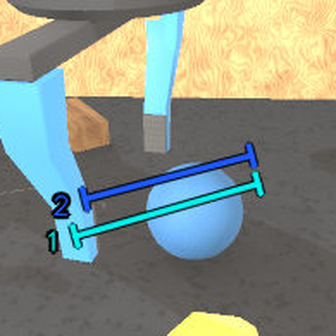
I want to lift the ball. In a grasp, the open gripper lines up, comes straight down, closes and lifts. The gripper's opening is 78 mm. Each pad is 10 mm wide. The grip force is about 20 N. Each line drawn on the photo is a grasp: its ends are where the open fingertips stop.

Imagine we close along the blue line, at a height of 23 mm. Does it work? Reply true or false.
false
